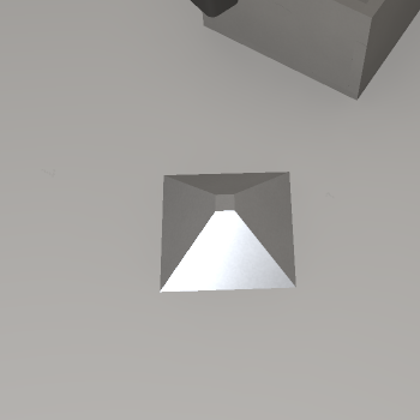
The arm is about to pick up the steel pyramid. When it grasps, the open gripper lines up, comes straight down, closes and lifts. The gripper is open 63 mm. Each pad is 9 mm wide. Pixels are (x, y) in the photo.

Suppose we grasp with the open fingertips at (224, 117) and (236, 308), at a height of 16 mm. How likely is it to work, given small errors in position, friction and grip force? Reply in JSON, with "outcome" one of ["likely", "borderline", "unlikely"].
{"outcome": "unlikely"}
